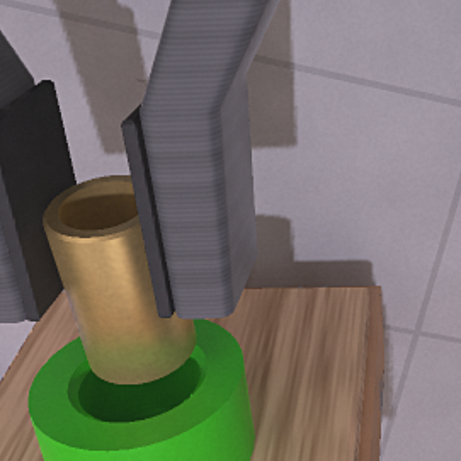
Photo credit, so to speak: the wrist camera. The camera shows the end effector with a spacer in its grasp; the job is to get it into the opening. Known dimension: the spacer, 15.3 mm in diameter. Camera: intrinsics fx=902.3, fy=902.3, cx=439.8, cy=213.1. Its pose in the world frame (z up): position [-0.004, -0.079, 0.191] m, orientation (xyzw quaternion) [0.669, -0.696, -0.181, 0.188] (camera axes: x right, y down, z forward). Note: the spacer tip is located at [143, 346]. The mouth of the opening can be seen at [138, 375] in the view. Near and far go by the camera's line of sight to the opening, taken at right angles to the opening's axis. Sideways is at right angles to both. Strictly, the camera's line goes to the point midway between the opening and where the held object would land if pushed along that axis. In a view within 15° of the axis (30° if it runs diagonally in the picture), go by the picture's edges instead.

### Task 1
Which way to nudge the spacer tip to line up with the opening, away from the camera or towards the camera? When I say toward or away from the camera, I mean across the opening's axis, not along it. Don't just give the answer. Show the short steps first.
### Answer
Tip at [143, 346], opening at [138, 375]
Gap along the axis ≈ 2.5 mm
Pushed straight in, it lands at [146, 359]
Its miss has a component of 13.5 px away from the camera
Scale that way ≈ 4.18 px/mm
Offset = 13.5 / 4.18 = 3.2 mm
So: Towards
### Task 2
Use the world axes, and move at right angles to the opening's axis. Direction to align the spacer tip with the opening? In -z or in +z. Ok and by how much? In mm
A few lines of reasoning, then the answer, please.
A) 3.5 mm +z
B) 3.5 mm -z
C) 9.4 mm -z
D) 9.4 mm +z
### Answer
Move right ≈ -1.5 mm, along [-0.02, -0.93, -0.38]
Move away from the camera ≈ -3.2 mm, along [0.01, 0.38, -0.93]
z: -1.5 × -0.38 + -3.2 × -0.93 = 3.5 mm
So: A
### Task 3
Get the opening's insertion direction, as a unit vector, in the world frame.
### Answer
[-1.00, 0.03, 0.00]
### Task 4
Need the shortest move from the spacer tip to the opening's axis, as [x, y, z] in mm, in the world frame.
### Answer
[0.0, 0.1, 3.5]
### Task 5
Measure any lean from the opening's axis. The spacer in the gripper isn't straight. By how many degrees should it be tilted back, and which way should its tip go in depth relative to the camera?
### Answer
4°, tip toward the camera
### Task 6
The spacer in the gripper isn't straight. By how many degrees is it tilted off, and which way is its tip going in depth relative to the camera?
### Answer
4°, tip away from the camera
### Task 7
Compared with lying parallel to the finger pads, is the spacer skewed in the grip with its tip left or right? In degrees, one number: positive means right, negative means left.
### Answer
-1
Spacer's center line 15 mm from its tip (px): [120, 266]
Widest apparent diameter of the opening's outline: 125 px
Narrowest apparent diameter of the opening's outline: 73 px
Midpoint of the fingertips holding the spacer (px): [123, 284]
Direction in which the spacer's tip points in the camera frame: [0.01, 0.82, 0.58]
